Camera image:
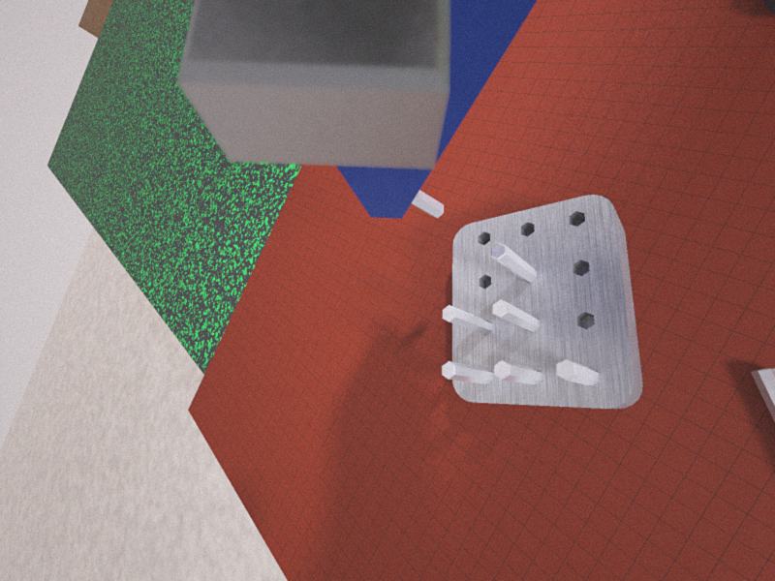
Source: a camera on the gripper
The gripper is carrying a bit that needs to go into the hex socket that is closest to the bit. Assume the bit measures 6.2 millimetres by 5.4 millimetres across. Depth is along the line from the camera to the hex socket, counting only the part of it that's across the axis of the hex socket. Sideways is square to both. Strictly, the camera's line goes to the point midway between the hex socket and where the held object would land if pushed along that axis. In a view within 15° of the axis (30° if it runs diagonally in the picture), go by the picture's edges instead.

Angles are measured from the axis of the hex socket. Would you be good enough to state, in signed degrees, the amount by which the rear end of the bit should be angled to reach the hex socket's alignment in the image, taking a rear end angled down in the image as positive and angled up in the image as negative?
-4°

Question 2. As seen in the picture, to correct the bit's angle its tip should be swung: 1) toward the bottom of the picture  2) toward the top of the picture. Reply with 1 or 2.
1

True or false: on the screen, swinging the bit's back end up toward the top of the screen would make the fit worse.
False

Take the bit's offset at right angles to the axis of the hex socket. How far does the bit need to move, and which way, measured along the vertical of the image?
2 mm toward the top
